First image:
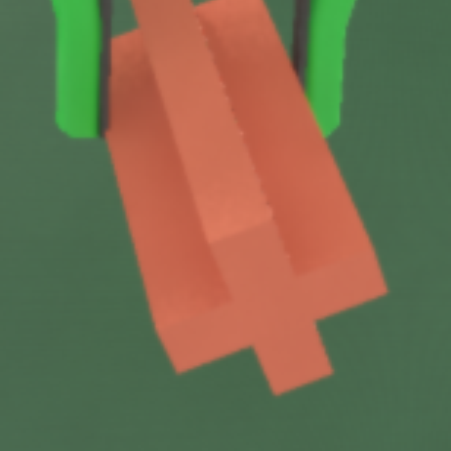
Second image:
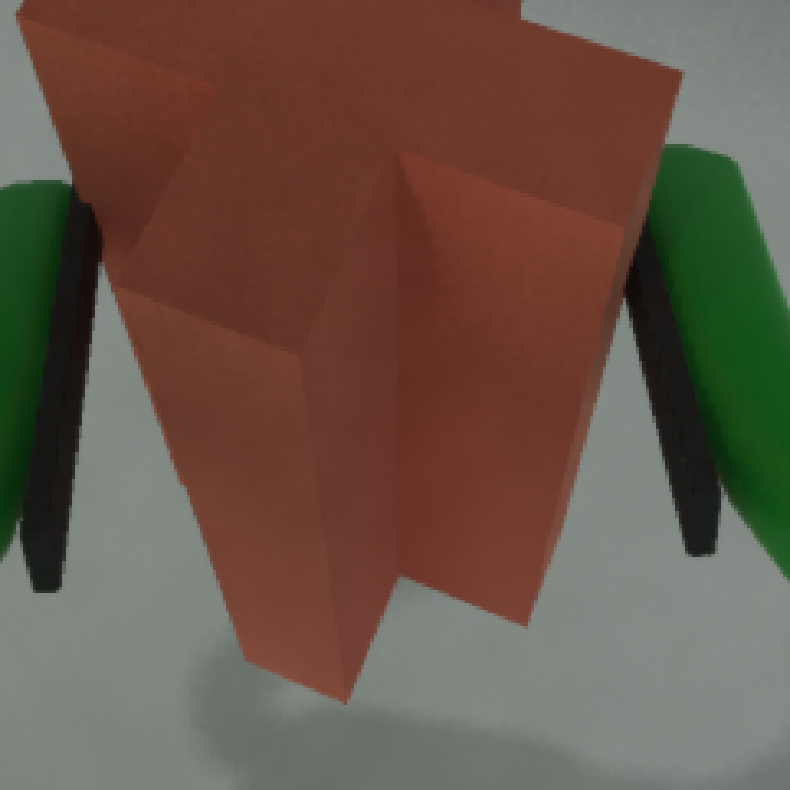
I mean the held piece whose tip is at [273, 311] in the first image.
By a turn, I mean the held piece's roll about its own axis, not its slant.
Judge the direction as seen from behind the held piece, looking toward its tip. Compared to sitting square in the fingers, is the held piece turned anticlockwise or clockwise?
Clockwise
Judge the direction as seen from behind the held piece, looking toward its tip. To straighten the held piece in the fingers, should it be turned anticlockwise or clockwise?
Anticlockwise
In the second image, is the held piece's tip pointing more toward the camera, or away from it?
Away
